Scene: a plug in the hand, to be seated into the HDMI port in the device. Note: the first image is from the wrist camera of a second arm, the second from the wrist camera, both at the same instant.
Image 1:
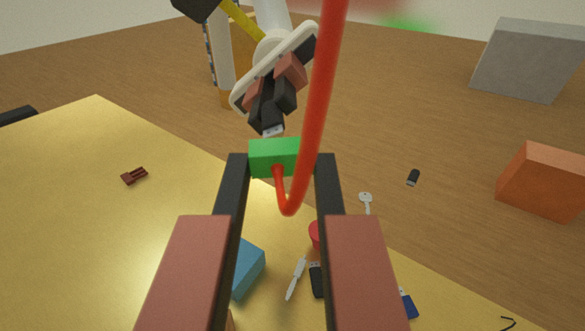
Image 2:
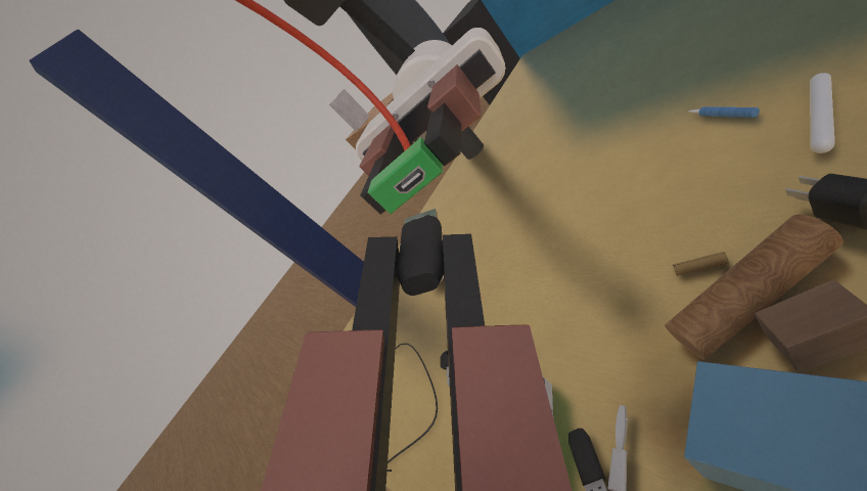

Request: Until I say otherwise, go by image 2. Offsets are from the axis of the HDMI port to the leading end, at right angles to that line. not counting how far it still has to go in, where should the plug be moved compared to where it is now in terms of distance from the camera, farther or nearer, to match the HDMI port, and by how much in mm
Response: nearer, 6 mm
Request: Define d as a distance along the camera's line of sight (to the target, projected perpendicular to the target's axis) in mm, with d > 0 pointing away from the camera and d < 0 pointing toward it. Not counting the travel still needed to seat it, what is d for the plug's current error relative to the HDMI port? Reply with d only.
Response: 6
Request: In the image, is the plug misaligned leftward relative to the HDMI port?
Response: No
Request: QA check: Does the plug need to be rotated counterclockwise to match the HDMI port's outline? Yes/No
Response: Yes
